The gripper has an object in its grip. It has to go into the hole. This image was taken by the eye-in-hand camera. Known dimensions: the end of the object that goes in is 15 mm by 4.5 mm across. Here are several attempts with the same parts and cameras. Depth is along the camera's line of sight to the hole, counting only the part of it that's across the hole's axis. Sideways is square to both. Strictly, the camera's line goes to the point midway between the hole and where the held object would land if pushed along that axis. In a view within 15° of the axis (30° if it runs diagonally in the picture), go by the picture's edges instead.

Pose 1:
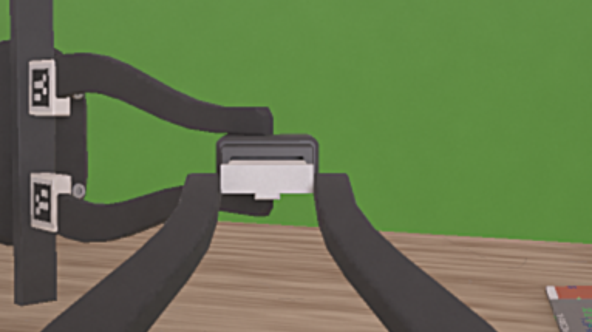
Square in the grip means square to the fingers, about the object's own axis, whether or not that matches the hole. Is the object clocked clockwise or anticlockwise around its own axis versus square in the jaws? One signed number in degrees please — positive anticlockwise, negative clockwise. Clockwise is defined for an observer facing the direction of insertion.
0.0
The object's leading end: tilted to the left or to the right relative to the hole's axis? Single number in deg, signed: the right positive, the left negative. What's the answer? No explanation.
0.0
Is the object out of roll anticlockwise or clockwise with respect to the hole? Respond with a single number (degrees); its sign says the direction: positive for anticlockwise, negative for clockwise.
0.0
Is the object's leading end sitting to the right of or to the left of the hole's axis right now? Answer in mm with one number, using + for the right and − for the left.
0.0

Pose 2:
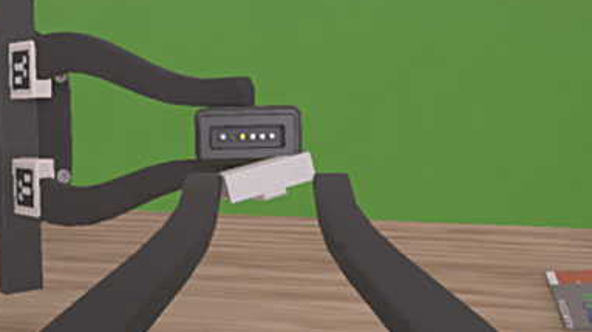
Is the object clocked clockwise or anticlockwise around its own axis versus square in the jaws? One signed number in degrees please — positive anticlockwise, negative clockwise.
15.0
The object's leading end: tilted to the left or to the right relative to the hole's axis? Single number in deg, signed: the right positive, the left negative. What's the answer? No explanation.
-17.3
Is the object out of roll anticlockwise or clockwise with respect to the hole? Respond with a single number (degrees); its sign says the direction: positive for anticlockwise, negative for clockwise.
13.2
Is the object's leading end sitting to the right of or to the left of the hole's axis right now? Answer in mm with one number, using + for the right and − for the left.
0.2

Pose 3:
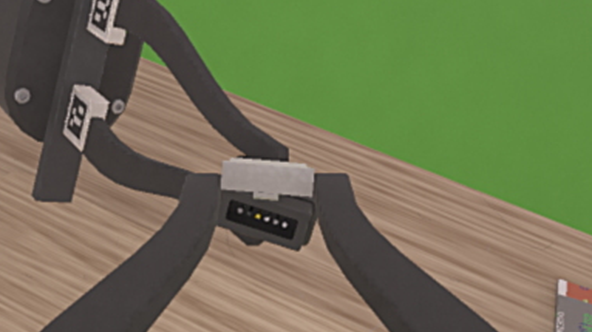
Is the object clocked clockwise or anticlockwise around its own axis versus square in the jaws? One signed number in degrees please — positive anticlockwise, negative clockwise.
-5.0
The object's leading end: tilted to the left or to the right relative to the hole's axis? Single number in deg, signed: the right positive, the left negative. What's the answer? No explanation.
-2.5
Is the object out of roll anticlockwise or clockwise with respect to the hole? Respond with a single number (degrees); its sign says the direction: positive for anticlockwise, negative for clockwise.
11.7

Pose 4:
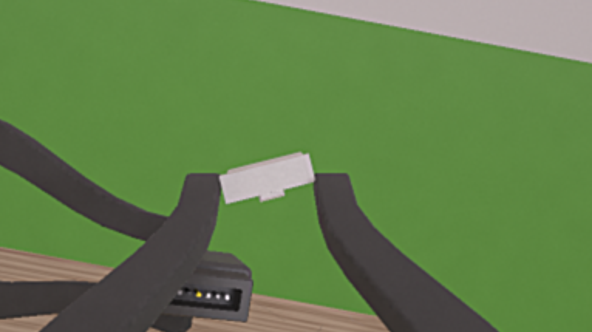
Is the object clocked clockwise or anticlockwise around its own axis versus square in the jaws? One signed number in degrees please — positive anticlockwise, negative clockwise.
13.9
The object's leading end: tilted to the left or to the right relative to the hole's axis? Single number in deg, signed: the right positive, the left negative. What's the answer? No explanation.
14.4
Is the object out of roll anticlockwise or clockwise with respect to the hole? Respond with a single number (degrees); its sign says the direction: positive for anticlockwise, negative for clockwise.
23.2
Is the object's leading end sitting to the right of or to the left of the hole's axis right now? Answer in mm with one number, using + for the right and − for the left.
10.7

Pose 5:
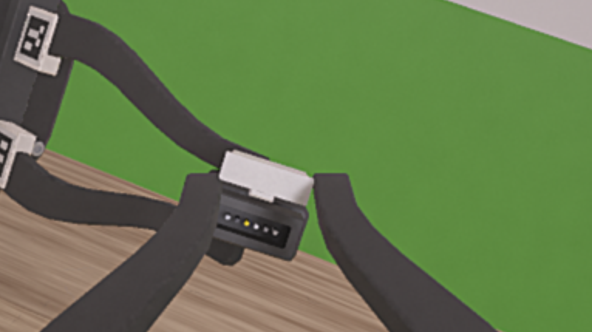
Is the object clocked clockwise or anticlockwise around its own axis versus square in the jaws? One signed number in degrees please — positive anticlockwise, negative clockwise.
-17.8
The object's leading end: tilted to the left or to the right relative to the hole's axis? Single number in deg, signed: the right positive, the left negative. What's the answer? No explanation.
2.5
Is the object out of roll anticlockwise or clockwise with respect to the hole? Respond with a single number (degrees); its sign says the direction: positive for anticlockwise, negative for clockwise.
0.8
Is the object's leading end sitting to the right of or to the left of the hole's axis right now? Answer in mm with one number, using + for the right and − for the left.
2.9

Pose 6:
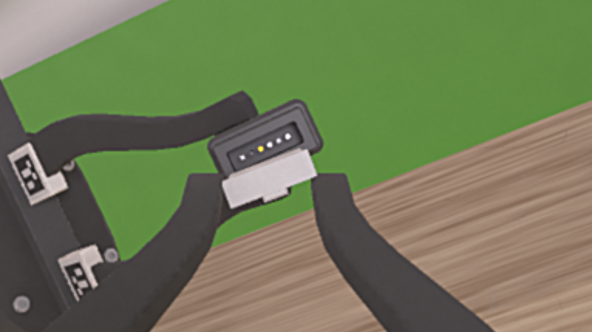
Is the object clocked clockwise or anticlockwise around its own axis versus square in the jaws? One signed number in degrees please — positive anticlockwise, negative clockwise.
20.8
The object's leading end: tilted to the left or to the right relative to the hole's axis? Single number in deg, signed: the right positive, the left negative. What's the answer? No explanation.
0.0
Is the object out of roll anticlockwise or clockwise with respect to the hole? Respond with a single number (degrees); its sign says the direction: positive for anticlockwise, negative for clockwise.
-4.0
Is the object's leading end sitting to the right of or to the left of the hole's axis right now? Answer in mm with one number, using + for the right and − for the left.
0.7

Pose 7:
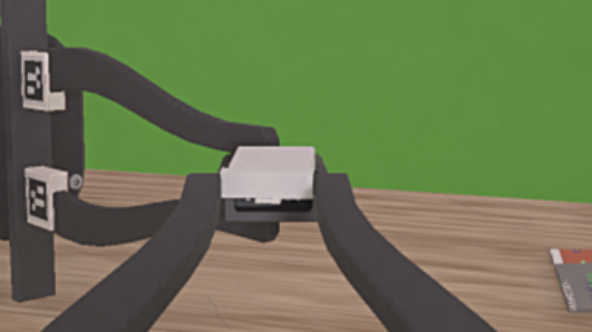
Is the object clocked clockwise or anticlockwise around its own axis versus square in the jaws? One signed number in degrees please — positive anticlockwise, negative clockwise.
2.1
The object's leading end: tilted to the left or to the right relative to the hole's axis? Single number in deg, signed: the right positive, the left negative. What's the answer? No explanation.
7.2
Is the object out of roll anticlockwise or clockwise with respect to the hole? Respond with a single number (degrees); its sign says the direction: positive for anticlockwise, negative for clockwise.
1.4
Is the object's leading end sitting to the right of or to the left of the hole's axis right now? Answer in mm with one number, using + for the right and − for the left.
0.6

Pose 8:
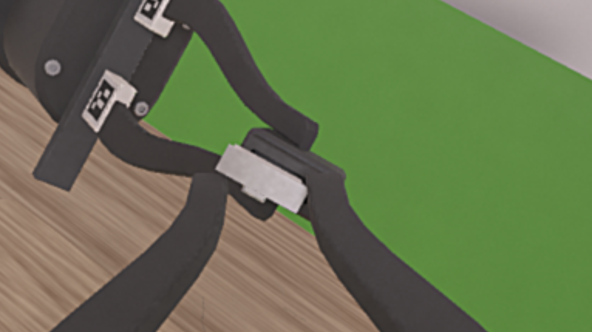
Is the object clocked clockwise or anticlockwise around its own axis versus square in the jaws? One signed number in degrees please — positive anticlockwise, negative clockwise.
-29.1
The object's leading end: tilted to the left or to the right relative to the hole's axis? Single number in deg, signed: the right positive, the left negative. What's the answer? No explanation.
-8.8
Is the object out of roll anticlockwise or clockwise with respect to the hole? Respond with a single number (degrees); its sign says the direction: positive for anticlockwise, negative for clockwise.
0.4
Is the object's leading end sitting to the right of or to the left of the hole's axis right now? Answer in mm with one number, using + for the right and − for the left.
-2.2
